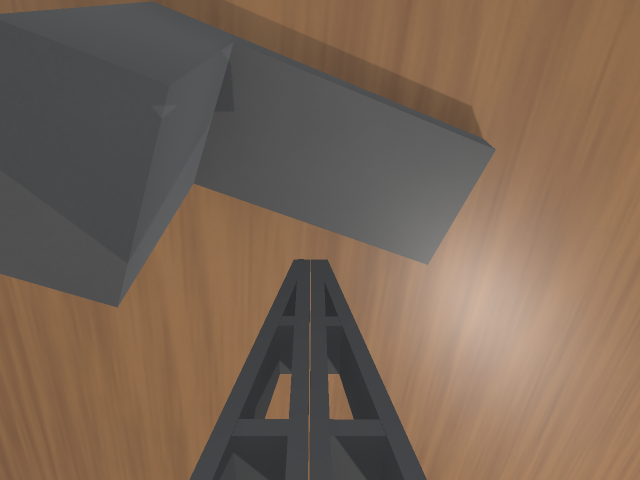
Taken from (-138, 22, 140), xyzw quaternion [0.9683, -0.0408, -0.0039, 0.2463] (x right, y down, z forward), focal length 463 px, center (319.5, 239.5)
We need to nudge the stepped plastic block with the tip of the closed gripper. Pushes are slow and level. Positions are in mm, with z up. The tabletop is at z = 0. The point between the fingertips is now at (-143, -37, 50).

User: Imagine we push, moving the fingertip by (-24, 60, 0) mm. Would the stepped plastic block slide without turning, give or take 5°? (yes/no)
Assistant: no

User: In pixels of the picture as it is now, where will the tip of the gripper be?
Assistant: (138, 0)

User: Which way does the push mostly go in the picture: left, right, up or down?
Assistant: up

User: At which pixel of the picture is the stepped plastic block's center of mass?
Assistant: (220, 139)

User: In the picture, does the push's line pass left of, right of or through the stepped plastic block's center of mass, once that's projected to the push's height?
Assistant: Right of it

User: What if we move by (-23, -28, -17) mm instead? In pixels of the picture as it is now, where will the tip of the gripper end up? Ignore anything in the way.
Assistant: (243, 334)

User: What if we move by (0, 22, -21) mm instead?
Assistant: (303, 161)

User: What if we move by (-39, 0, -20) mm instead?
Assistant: (169, 249)
